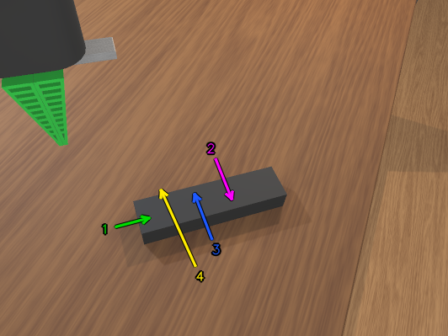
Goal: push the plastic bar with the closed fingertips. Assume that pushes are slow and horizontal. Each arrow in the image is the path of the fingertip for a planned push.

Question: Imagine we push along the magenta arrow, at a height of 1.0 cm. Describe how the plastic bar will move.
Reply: It slides, and turns clockwise by about 20° (seen from above).
